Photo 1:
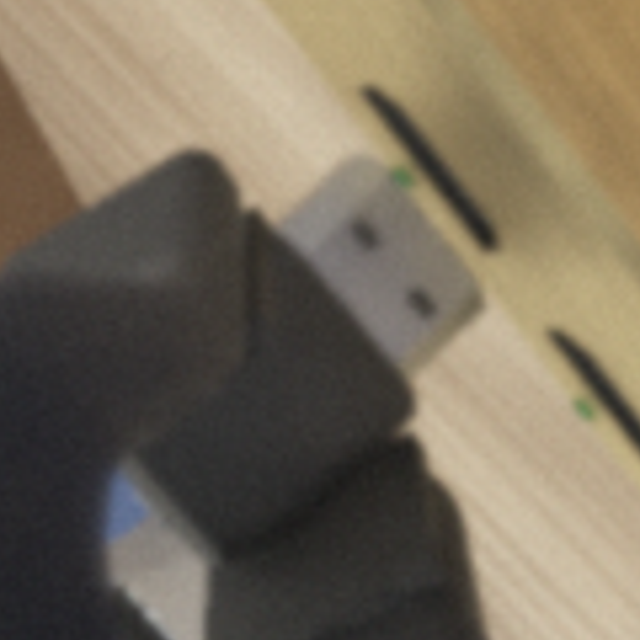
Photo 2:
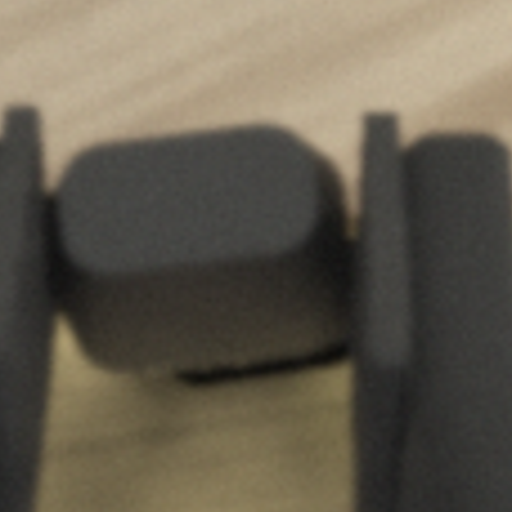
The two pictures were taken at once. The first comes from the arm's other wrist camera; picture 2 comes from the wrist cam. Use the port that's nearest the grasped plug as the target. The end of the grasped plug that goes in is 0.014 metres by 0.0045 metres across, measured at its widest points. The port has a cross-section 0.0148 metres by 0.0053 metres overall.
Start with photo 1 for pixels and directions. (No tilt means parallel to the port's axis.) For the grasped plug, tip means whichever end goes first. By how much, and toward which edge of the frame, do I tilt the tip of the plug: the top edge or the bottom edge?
2° toward the bottom edge
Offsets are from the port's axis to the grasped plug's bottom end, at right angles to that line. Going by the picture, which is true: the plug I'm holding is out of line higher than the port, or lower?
lower
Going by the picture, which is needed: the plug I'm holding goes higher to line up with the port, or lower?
higher
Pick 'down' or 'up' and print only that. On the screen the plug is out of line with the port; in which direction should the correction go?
up
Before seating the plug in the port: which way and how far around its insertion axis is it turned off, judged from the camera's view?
clockwise 2°
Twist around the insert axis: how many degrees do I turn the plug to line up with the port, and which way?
2°, counterclockwise
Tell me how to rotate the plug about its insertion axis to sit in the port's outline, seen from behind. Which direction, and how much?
Counterclockwise, 2 degrees
